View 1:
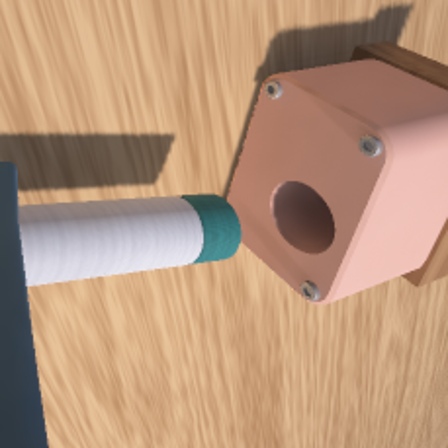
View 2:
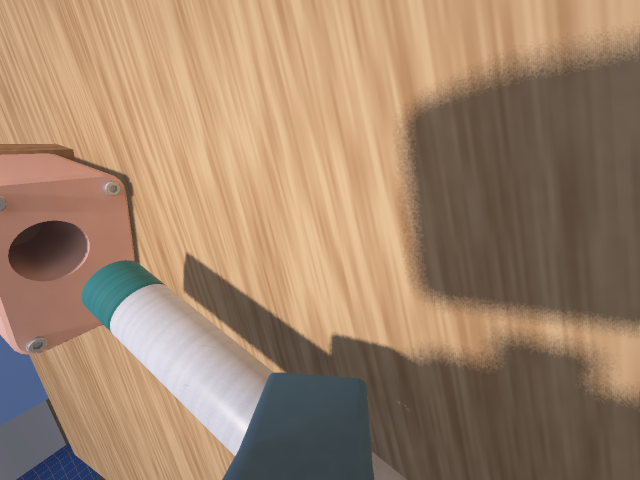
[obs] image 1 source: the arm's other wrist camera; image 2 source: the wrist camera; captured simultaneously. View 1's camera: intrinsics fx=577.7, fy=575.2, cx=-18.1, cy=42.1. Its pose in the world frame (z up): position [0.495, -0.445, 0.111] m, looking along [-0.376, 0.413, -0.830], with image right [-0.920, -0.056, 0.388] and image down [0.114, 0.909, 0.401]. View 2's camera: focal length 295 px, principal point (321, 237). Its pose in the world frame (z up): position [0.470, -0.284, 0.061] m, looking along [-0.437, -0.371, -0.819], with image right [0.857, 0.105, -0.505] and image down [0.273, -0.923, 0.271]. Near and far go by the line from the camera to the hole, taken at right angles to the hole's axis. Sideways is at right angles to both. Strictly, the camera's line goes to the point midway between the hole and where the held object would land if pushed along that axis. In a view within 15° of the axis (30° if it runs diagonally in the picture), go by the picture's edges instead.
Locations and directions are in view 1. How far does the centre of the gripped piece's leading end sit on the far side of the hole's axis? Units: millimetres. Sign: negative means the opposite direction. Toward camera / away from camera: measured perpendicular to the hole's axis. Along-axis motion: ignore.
0.6
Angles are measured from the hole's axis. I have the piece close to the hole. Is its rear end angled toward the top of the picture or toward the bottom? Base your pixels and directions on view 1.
Top
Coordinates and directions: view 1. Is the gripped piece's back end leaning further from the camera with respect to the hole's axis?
no
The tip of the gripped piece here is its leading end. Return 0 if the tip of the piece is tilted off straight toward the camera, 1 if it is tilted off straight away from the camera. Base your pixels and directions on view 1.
1
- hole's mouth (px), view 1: (300, 216)
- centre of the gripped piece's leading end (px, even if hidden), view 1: (216, 226)
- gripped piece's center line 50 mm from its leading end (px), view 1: (67, 240)
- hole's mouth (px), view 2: (52, 251)
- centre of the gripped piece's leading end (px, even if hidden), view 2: (113, 284)
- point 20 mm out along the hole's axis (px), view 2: (83, 271)
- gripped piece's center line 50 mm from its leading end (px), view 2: (231, 389)
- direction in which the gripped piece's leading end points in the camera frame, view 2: [-0.82, -0.45, 0.35]
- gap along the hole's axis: 29.6 mm
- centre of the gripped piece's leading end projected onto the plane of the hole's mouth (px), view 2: (66, 253)
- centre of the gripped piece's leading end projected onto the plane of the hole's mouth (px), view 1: (293, 204)
